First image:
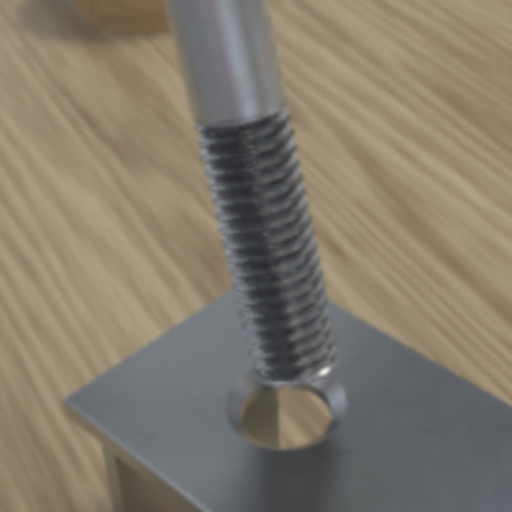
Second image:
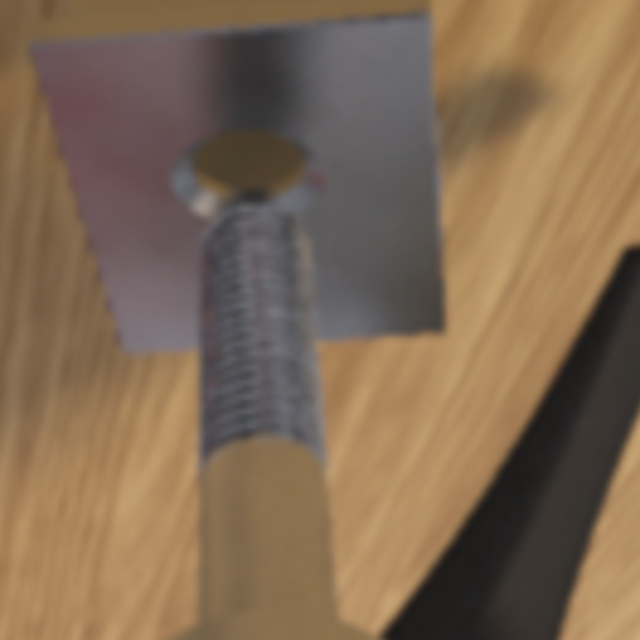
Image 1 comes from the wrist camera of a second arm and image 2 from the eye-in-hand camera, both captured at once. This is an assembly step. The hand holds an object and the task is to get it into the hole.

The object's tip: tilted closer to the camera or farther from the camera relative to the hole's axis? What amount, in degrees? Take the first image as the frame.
Closer, 14°
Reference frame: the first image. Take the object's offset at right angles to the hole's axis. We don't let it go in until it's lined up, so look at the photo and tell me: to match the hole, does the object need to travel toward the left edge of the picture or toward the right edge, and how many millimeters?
Toward the left edge, 1.6 mm
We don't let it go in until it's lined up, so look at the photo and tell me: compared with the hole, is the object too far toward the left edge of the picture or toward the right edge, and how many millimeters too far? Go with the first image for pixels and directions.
Toward the right edge, 1.6 mm
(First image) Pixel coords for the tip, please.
[296, 365]
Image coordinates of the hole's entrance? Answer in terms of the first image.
[286, 403]
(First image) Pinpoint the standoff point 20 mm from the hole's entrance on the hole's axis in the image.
[283, 291]
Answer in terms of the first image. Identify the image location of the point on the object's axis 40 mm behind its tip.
[232, 75]
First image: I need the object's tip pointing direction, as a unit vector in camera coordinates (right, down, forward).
[0.17, 0.92, 0.36]
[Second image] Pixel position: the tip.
[255, 245]
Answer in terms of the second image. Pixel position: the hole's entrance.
[248, 178]
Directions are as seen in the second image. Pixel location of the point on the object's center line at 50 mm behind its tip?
[267, 606]
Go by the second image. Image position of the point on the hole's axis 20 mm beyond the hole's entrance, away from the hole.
[248, 332]
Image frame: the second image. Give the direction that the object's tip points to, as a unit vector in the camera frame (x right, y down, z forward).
[-0.03, -0.56, 0.83]
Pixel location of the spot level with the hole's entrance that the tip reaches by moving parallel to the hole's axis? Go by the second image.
[254, 187]
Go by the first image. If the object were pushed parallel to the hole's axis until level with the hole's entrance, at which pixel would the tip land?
[297, 407]
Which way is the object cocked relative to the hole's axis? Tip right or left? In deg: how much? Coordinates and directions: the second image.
Left, 1°
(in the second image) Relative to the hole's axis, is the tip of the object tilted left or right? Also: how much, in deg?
Left, 1°
